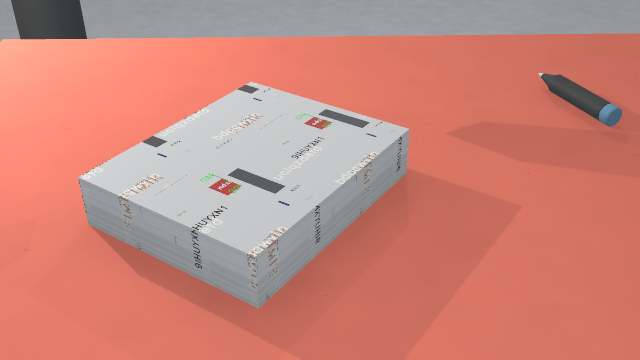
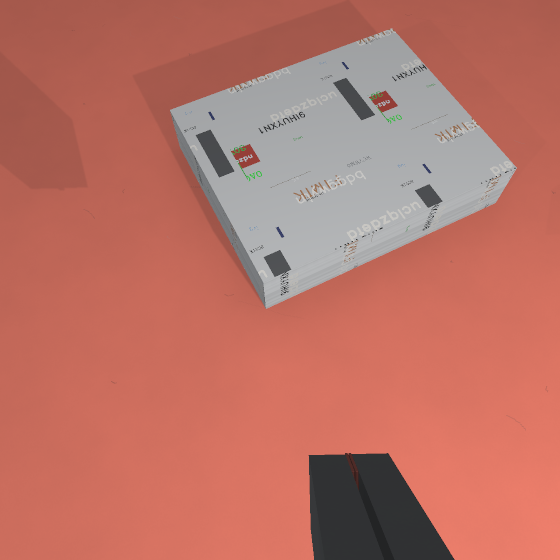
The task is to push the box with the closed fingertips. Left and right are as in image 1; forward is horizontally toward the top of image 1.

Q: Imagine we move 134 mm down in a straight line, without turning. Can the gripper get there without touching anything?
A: Yes
